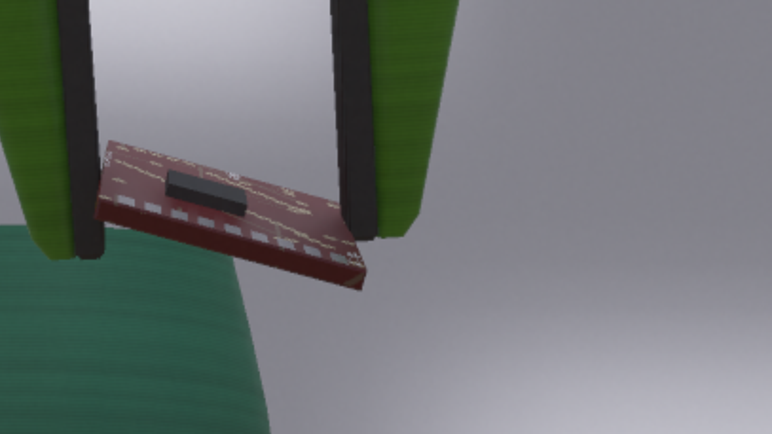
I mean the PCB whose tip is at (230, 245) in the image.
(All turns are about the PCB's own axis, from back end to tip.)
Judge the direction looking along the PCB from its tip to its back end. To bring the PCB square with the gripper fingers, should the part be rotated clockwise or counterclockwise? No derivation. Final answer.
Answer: counterclockwise

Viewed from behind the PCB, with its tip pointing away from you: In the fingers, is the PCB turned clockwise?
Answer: no
